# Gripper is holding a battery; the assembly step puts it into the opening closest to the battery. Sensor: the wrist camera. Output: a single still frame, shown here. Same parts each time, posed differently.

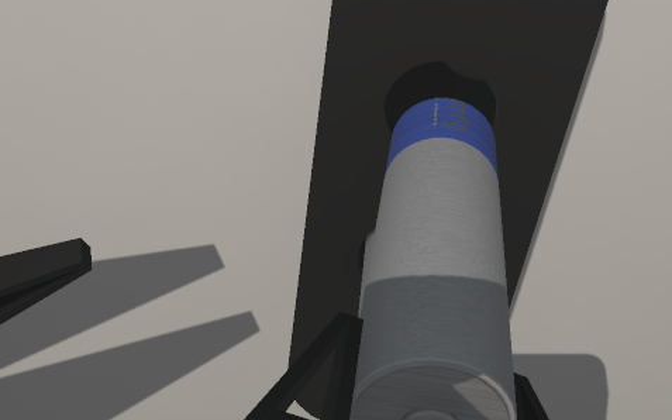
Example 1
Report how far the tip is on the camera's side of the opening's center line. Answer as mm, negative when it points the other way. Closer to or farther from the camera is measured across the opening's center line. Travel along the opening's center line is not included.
-2.4
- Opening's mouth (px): (440, 115)
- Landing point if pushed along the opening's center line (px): (442, 127)

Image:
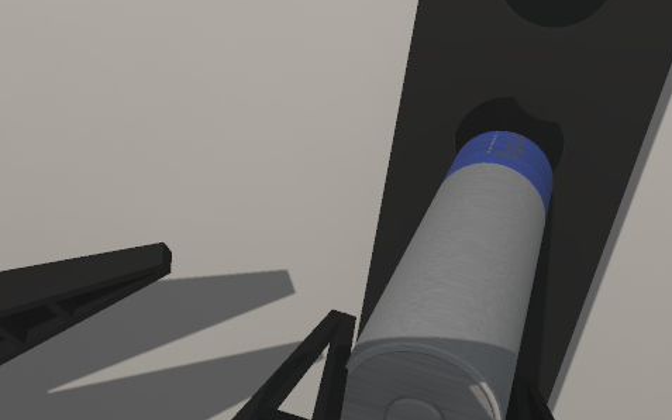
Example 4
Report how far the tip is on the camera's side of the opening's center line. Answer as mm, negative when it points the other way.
-2.2
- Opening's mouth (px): (509, 150)
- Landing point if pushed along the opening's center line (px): (503, 160)

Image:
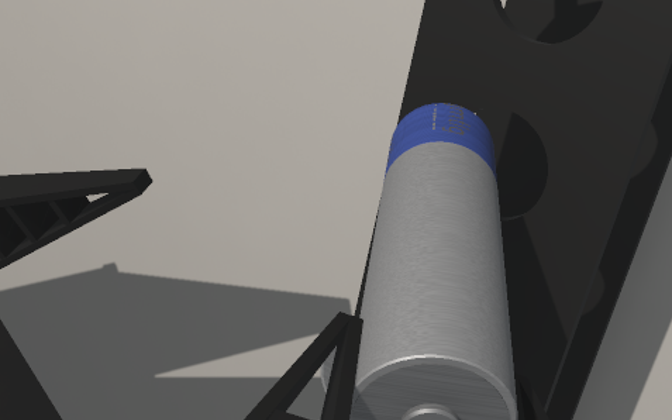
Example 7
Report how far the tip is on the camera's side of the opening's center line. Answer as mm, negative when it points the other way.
-5.4
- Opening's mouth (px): (494, 165)
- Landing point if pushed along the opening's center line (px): (460, 145)
